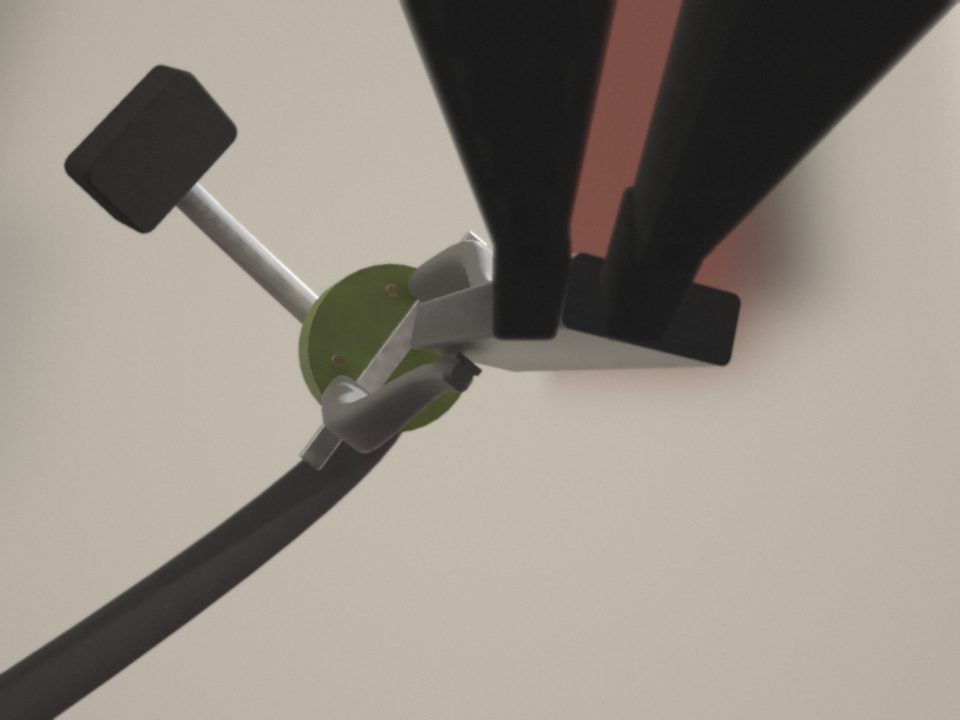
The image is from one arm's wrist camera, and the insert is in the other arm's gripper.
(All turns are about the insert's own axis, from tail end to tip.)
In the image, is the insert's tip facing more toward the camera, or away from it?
Toward
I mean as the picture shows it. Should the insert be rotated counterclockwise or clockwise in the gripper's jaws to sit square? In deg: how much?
Clockwise, 25°
